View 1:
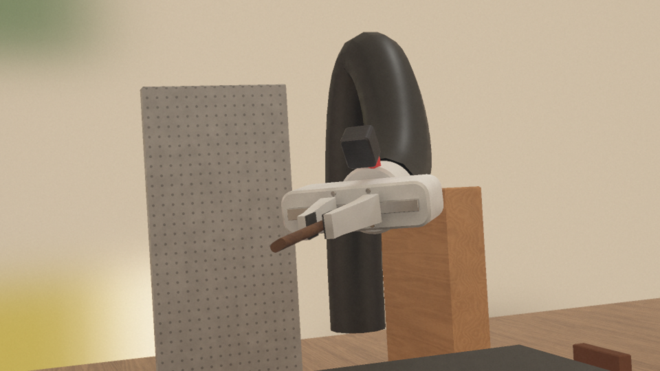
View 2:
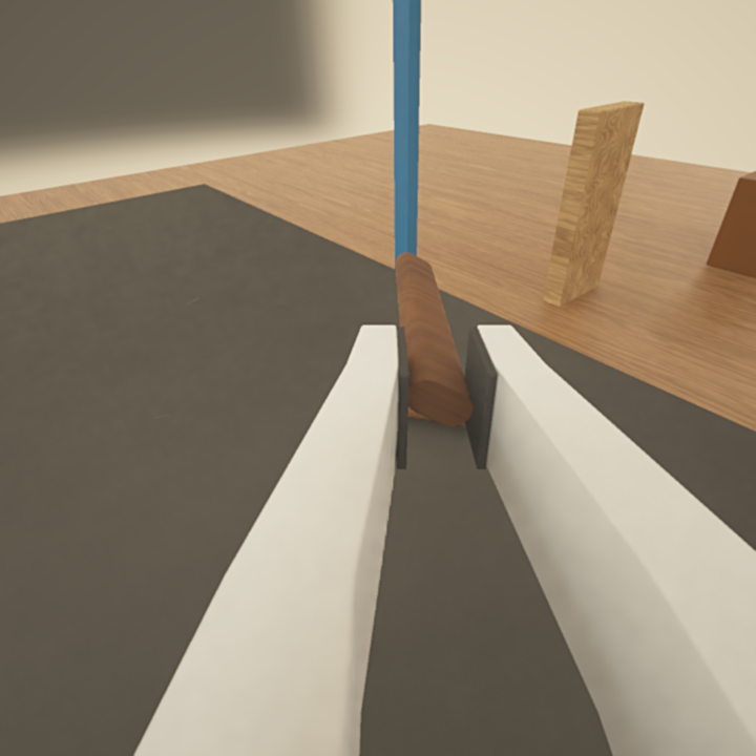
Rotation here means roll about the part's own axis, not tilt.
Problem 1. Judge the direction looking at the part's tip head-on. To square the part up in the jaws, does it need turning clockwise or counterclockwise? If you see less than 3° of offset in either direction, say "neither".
clockwise
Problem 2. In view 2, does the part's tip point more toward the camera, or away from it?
away
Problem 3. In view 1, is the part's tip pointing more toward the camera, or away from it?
toward
